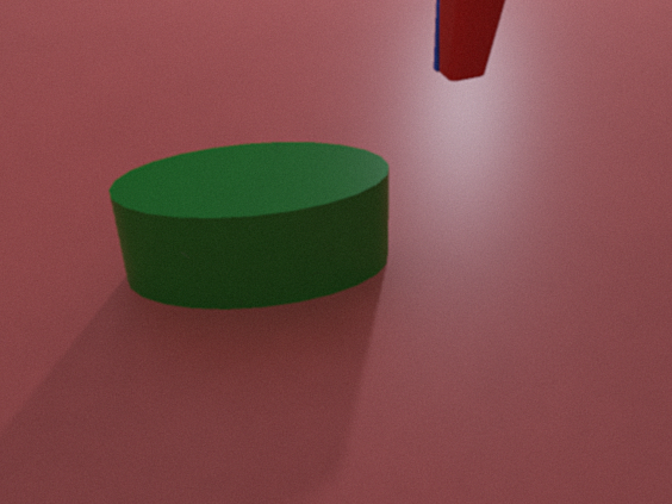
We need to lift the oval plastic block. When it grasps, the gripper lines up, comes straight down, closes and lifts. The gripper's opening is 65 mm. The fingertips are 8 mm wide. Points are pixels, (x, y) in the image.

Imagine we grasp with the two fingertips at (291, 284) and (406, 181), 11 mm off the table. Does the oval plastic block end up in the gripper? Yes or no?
No
